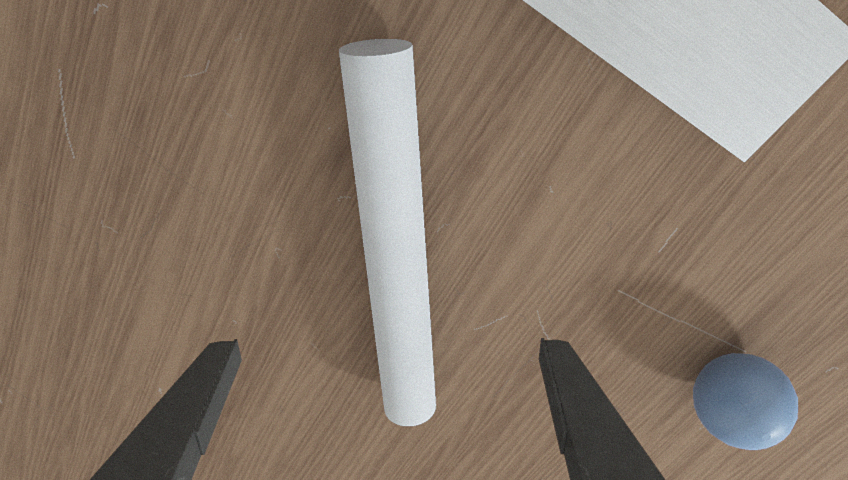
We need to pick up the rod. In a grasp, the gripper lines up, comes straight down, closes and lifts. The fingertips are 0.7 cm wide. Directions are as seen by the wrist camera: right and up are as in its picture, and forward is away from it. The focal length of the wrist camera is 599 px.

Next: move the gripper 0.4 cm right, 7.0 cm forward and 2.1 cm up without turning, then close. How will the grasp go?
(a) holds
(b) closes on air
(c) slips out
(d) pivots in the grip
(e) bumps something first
a

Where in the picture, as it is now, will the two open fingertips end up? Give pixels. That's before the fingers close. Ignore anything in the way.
(313, 253) and (513, 252)

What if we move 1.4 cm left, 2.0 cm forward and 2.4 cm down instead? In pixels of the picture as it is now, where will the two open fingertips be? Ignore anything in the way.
(211, 426) and (473, 426)

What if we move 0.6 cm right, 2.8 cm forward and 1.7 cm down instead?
(292, 391) and (541, 390)

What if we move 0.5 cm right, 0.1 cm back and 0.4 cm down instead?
(257, 368) and (560, 367)

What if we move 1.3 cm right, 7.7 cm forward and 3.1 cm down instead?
(340, 395) and (534, 395)
